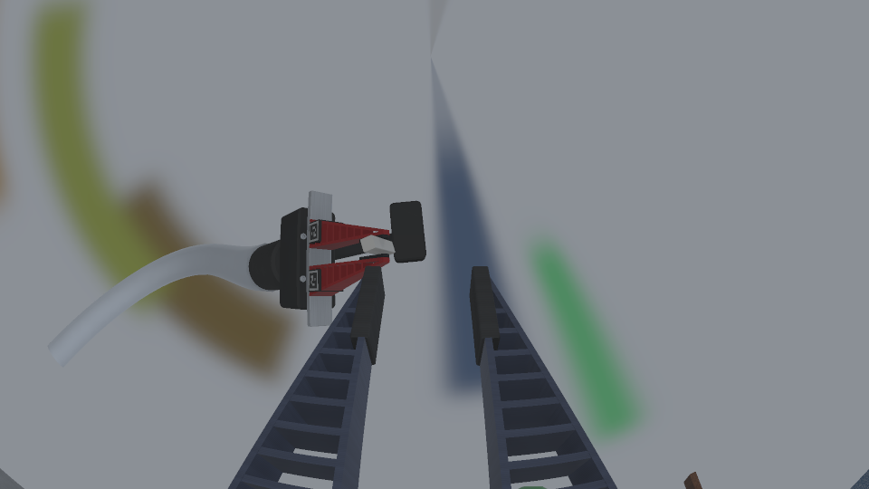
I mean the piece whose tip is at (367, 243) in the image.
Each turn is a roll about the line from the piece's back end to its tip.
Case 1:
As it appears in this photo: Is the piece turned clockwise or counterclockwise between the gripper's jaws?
counterclockwise

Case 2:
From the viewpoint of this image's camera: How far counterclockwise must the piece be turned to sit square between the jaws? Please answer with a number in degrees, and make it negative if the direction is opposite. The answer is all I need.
-17.0
